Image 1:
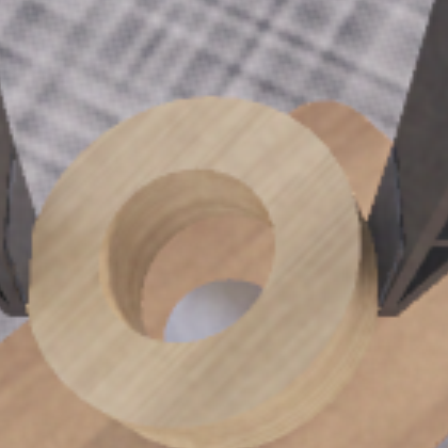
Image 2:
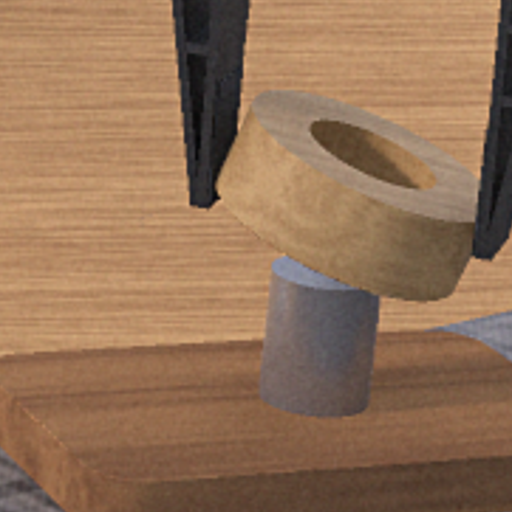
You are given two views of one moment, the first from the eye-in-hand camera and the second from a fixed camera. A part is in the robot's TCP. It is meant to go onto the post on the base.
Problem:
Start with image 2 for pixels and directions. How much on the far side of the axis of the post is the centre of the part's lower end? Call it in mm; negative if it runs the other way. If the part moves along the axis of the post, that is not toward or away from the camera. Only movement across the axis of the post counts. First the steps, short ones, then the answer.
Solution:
Image 2: leading end at [335, 233], post at [327, 271]
Image 1: leading end at [220, 293], post at [231, 341]
Let g be the gap along the axis, d the offset away from image 2's camera, and s the offset to the right in image 2
s ≈ 0.7 mm
In image 2 it looks 6.7 mm out along the axis: 0.95 g + 0.31 d = 6.7
In image 1 it looks 6.5 mm out along the axis: 0.33 g - 0.89 d - 0.31 s = 6.5
Solving: g = 8.5 mm, d = -4.4 mm
Answer: -4.4
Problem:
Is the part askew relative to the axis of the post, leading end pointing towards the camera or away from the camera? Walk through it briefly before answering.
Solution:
If it were straight, the part would be seen about 73° from end-on
It's seen about 71° from end-on
Its upper end leans 73 - 71 = 2° towards the camera, so its leading end points away from the camera
Answer: Away
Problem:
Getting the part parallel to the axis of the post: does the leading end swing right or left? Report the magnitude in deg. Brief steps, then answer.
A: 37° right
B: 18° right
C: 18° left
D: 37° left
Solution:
Leading end at [335, 233]
10 mm back along its center line: [358, 184]
If it were straight, that would be at [341, 178]
The difference has a component of 18.0 px right
At about 5.86 px/mm, that's 18.0 / 5.86 = 3.1 mm
Its upper end leans asin(3.1 / 10) = 18° that way, so its leading end points left
Answer: B
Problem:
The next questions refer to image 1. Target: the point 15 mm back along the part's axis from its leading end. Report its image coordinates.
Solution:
[187, 256]
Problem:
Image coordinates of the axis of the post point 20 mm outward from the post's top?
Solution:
[235, 290]
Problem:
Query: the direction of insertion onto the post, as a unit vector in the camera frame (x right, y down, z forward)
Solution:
[0.00, 0.40, 0.92]
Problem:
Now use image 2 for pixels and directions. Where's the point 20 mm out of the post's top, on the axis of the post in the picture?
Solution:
[338, 162]
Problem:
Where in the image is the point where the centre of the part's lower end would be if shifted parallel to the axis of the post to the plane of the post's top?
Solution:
[330, 280]
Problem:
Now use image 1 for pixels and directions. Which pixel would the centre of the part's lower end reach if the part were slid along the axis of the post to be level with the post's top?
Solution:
[219, 314]
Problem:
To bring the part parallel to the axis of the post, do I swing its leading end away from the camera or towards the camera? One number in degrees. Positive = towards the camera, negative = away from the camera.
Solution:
4
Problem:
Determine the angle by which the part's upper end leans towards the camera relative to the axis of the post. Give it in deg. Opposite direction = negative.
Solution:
4
